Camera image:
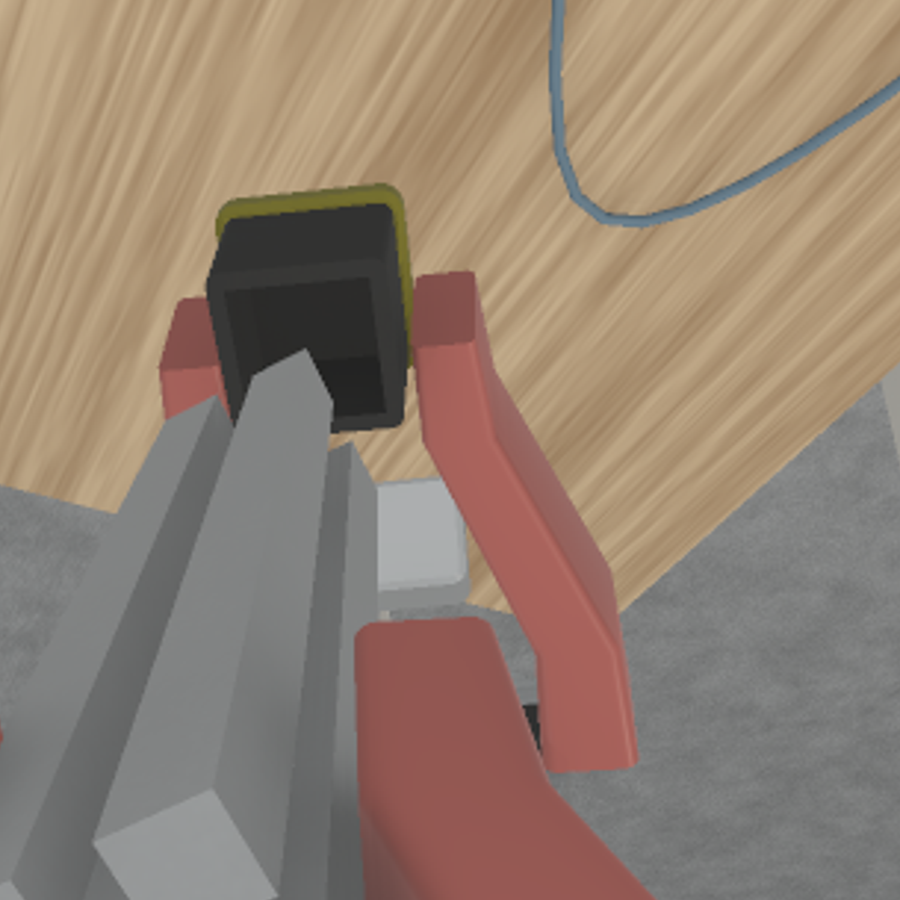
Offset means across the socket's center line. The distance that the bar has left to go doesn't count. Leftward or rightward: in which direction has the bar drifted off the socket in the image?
Leftward
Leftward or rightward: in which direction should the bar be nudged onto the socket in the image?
Rightward
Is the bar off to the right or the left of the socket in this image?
The left
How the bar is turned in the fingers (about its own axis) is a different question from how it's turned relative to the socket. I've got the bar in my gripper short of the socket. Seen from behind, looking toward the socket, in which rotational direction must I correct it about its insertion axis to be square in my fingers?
Clockwise
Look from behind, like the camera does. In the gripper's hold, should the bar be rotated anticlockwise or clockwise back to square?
It should be rotated clockwise by 23 degrees.
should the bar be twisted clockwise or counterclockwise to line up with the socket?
clockwise
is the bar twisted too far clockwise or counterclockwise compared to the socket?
counterclockwise
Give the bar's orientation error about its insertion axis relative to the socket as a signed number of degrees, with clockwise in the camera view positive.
-20°
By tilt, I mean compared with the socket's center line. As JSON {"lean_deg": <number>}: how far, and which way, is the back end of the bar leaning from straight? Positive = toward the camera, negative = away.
{"lean_deg": 14}
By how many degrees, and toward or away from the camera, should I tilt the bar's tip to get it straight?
14 degrees, toward the camera.
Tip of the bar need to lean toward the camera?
Yes
